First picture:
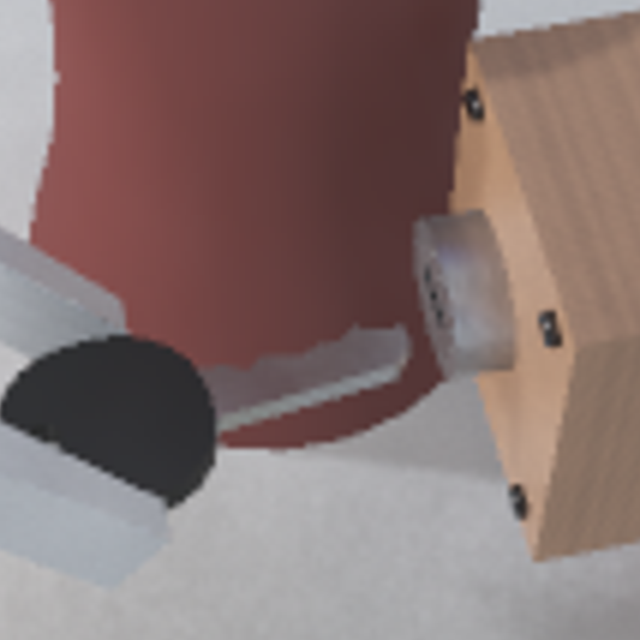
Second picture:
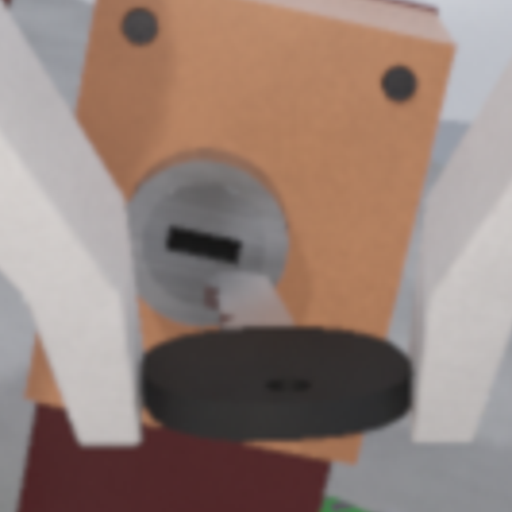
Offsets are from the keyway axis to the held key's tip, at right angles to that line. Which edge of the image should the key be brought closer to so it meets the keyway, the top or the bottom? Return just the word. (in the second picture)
top

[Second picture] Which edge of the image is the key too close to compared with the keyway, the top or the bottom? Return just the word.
bottom

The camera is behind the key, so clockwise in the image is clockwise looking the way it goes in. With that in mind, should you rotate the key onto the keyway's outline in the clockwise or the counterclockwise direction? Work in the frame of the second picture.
Rotate it in the clockwise direction.

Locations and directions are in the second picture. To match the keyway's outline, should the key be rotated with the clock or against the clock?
with

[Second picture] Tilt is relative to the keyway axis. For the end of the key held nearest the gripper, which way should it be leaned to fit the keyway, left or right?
left

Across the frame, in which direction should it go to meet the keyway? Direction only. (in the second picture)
left
